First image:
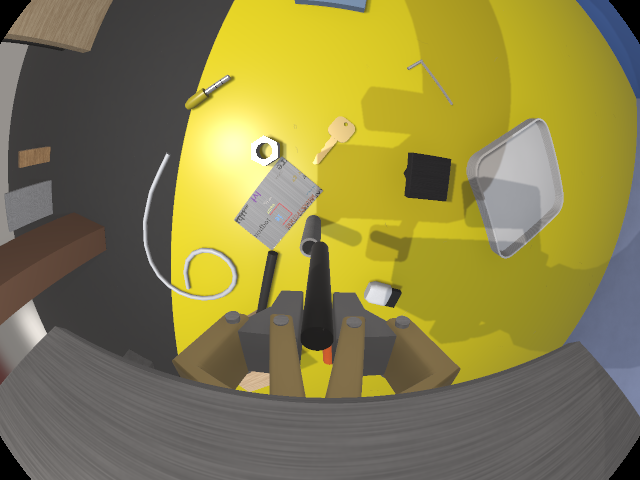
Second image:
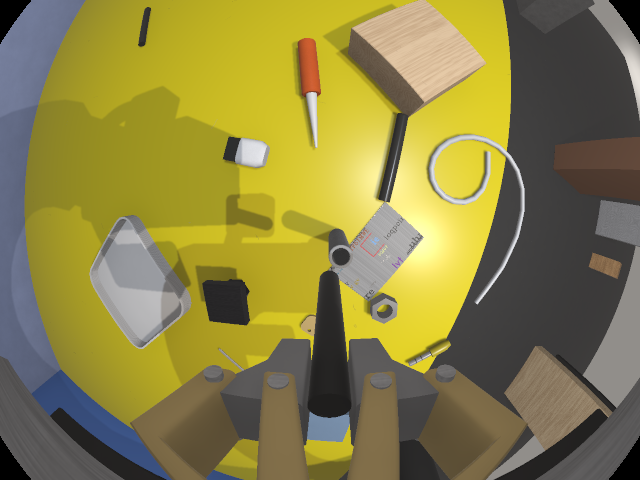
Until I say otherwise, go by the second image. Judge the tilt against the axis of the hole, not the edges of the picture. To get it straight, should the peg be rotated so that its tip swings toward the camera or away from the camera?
Away from the camera
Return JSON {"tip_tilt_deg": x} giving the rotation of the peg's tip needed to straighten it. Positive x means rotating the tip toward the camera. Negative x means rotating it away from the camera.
{"tip_tilt_deg": -1.8}
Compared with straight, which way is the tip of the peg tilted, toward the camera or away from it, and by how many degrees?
Toward the camera, 1.8°
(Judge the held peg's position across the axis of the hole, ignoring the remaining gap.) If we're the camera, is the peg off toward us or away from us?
away from us
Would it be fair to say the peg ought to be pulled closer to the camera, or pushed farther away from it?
pulled
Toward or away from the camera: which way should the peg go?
Toward the camera
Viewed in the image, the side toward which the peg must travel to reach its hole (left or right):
Right
